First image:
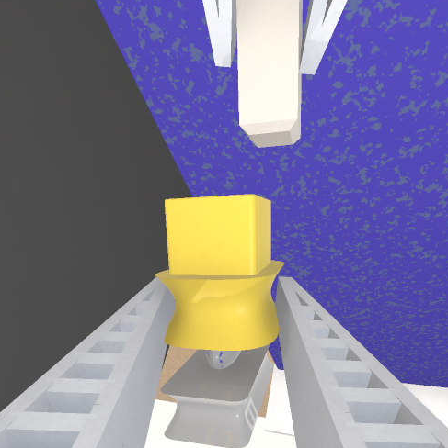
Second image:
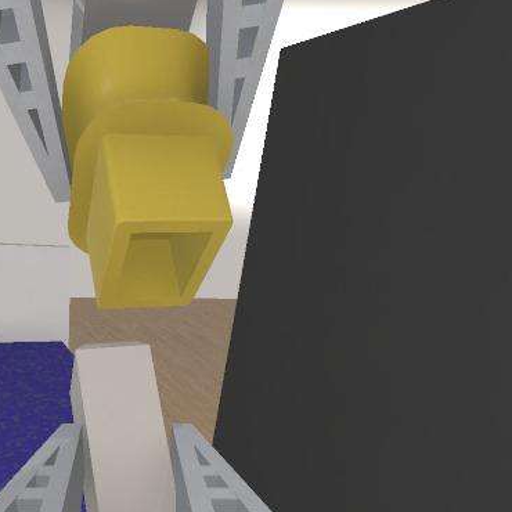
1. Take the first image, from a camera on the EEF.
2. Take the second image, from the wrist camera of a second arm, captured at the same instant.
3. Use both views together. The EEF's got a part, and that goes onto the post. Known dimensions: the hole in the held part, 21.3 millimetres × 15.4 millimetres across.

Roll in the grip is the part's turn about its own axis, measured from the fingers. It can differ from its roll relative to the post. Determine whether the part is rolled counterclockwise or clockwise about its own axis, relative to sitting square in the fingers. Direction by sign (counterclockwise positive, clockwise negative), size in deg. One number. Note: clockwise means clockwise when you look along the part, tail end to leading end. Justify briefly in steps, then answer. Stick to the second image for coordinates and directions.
Across its leading end, its midline runs from (104, 270) to (210, 268)
Square in the fingers, that would run from (104, 279) to (213, 259)
So it's rolled about 15° counterclockwise
Final answer: 15
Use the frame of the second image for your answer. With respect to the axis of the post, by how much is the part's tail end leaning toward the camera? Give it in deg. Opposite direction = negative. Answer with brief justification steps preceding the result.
Leading end at (158, 269)
50 mm back along its center line: (120, 70)
If it were straight, that would be at (120, 70)
The difference has a component of 0.0 px away from the camera
At about 4.43 px/mm, that's 0.0 / 4.43 = 0.0 mm
Its tail end leans asin(0.0 / 50) = 0° that way
Final answer: 0
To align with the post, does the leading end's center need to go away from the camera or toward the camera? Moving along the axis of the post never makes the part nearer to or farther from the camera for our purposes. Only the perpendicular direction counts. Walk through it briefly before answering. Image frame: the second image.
The second image: leading end at (158, 269), post at (105, 361)
The first image: leading end at (222, 200), post at (272, 140)
Let g be the gap along the axis, d the offset away from the second image's camera, and s the offset to the right in the second image
s ≈ 13.7 mm
In the second image it looks 15.9 mm out along the axis: 0.91 g - 0.42 d + 0.03 s = 15.9
In the first image it looks 13.4 mm out along the axis: 0.98 g + 0.21 d - 0.03 s = 13.4
Solving: g = 15.0 mm, d = -4.3 mm
Final answer: away
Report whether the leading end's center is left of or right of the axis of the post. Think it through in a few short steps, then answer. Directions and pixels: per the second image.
Leading end at (158, 269), post at (105, 361)
Gap along the axis ≈ 15.1 mm
Pushed straight on, it lands at (172, 338)
Its miss has a component of 70.1 px right
Scale that way ≈ 5.11 px/mm
Offset = 70.1 / 5.11 = 13.7 mm
Final answer: right
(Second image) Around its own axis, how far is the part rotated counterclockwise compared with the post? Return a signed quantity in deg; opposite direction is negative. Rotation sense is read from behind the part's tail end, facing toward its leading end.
1
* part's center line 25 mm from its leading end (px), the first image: (225, 293)
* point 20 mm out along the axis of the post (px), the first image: (272, 217)
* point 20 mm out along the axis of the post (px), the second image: (91, 274)
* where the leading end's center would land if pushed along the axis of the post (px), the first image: (220, 138)
